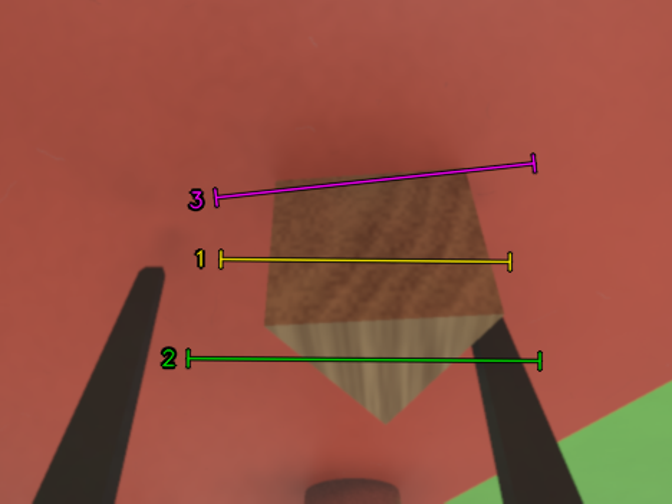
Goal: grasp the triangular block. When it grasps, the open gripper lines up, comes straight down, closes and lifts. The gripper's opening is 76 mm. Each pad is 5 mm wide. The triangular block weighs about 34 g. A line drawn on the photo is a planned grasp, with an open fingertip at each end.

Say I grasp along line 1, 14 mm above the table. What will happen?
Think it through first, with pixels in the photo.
Open fingertips: (220, 259) and (510, 261)
Way in: clear.
The fingers overlap it by 28 mm from their tips.
Width at the pads: 36 mm
Once gripped, the pads press on it about 25° from head-on.
Weight: about 34 g
Center of mass: (376, 283), 2 mm horizontally from the middle of where it's gripped
The pads can hold that.
Answer: It's held firmly, and lifts cleanly.
